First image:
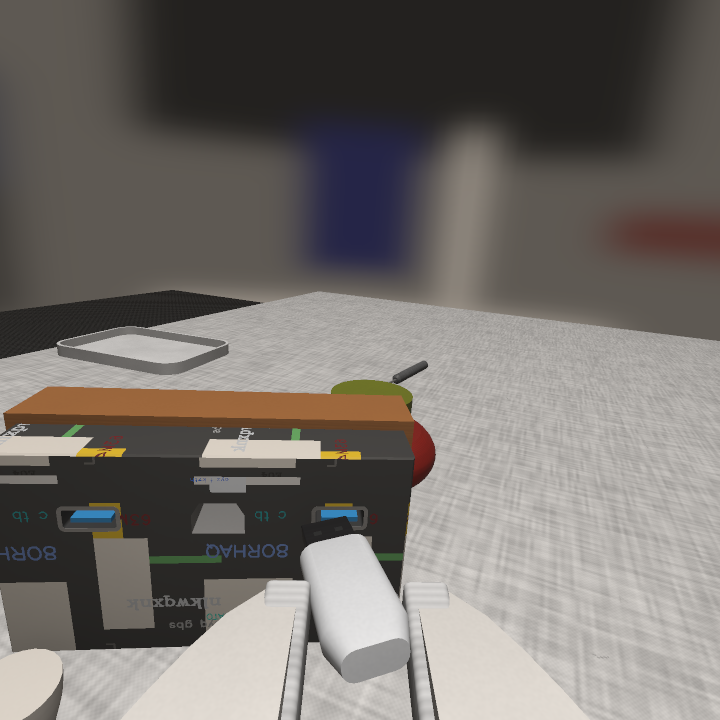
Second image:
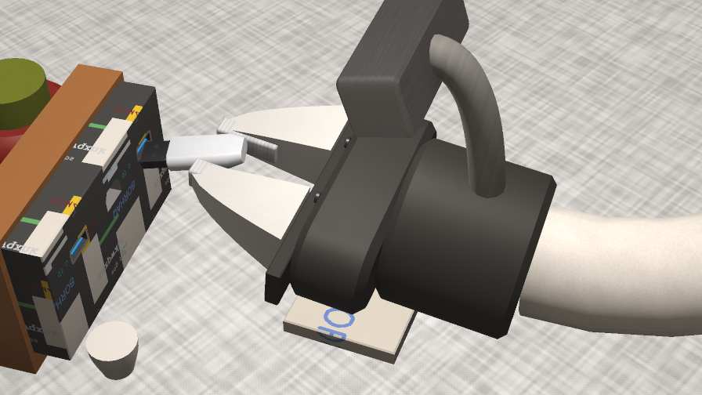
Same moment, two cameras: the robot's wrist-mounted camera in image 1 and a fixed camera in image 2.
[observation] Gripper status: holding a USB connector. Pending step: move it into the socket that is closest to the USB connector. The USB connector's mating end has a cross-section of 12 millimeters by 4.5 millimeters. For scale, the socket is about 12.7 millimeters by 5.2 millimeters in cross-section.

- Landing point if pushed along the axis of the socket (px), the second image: (140, 154)
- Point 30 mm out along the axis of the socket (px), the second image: (209, 157)
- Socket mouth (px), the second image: (143, 145)
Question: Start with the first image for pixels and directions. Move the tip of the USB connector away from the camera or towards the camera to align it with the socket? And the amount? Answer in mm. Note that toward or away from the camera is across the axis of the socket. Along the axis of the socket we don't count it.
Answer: 1.5 mm towards
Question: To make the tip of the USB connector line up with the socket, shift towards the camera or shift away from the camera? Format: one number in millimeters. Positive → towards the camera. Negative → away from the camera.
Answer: 1.5
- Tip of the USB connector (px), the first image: (324, 527)
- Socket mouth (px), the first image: (339, 518)
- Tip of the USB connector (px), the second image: (143, 155)
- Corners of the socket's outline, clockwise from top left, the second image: (149, 131), (150, 141), (138, 159), (137, 150)
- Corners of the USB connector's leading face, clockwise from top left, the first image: (300, 524), (346, 515), (347, 530), (302, 541)
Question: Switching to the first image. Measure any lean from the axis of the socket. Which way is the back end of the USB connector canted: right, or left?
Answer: It's canted right.
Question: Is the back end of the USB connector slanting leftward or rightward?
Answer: It slants rightward.
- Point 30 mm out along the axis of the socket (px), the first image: (347, 611)
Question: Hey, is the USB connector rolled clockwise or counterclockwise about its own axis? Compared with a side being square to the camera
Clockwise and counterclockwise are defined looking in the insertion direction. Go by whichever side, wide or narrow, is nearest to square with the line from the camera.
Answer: Clockwise
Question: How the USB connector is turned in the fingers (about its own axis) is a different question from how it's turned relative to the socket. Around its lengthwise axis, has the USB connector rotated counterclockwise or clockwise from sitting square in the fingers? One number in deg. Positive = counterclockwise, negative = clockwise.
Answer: 6.4
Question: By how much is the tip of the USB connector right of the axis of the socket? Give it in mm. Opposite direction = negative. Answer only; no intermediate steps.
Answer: -4.0
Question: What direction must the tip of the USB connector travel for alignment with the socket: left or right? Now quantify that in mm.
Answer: 4.0 mm right
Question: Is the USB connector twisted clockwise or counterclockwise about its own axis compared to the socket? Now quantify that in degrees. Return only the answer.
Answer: 7.1° counterclockwise
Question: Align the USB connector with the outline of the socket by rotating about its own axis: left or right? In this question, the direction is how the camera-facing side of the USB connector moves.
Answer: Right
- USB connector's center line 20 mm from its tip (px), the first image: (342, 573)
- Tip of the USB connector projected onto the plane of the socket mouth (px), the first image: (324, 524)
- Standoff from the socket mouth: 1.4 mm
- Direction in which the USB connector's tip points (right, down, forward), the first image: [-0.27, -0.14, 0.95]
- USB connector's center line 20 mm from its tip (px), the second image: (188, 152)
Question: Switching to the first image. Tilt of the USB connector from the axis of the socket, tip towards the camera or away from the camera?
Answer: Away
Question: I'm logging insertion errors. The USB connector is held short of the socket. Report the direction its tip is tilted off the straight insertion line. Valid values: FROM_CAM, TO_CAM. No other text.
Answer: FROM_CAM
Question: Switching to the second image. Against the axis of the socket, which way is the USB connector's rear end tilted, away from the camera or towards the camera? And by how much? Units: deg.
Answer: 1.3° away
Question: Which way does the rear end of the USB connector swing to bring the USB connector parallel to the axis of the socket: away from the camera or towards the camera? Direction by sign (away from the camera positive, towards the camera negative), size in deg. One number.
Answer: -1.3
